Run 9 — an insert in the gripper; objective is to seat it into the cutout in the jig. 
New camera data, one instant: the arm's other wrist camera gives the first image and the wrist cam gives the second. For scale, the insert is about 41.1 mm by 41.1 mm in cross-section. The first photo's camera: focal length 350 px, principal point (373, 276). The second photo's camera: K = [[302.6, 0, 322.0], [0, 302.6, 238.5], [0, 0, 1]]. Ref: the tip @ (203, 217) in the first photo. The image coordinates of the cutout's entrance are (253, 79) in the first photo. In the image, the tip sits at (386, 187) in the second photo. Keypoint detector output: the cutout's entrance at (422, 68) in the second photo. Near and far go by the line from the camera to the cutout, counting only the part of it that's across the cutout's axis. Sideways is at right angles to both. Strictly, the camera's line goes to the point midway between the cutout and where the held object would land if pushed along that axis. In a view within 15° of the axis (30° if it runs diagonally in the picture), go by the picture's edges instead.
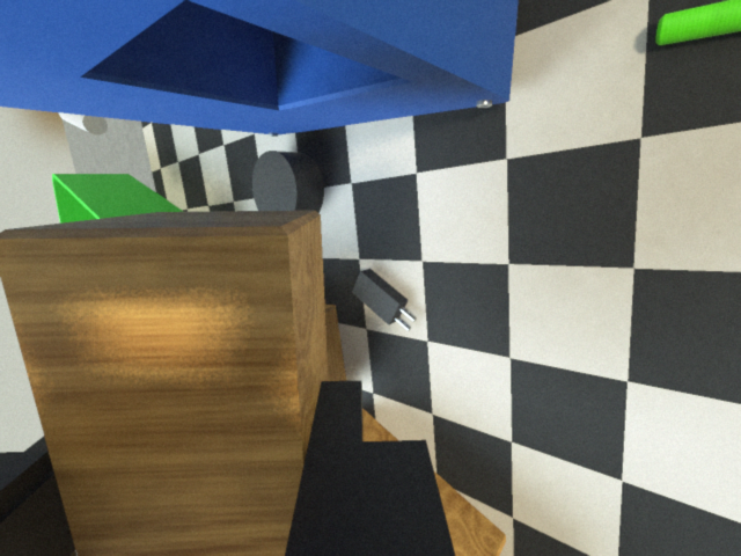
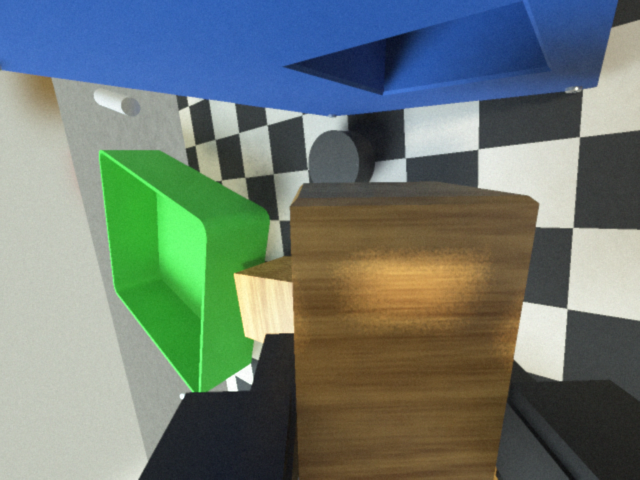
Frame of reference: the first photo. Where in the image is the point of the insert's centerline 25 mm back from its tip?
(218, 335)
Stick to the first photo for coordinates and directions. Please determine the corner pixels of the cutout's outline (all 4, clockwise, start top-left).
(87, 77), (190, 5), (406, 82), (278, 109)
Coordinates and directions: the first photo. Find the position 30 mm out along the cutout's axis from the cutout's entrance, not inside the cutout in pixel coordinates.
(266, 227)
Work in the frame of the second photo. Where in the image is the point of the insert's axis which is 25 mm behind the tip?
(382, 289)
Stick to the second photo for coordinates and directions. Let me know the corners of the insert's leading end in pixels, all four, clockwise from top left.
(303, 182), (436, 181), (528, 195), (297, 198)
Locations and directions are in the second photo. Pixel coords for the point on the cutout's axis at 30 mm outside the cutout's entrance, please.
(413, 196)
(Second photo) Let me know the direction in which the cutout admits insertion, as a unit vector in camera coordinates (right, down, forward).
[-0.01, -0.96, -0.27]
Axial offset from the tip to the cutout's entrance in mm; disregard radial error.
26.6 mm
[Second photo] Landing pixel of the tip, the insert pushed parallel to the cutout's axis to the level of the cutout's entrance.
(392, 56)
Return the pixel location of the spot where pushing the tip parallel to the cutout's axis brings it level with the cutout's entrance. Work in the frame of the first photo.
(182, 65)
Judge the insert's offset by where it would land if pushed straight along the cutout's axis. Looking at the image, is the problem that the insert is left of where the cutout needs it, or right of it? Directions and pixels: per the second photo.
It's left of it.
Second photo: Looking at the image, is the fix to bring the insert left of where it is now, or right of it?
The fix is to bring it right.
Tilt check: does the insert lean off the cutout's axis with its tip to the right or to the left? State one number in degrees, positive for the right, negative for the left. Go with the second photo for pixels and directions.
0
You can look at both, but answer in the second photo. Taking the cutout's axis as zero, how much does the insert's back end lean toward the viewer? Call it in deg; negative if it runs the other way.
1
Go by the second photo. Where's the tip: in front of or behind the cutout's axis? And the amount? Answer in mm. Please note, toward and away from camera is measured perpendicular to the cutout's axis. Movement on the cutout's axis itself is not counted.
11.7 mm in front
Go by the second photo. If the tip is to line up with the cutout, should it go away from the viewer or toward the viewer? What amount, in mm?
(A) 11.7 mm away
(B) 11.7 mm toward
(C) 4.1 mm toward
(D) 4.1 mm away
A
